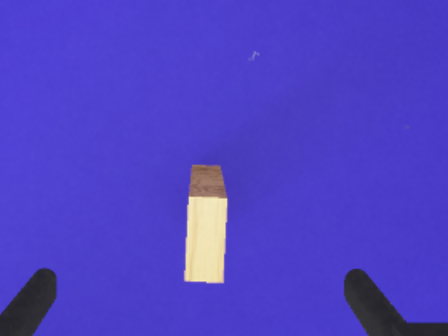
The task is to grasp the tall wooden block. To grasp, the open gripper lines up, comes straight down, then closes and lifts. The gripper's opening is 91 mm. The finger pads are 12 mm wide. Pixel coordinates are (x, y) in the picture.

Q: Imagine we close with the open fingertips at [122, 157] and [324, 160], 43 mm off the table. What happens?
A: The fingers miss it, and close on air.
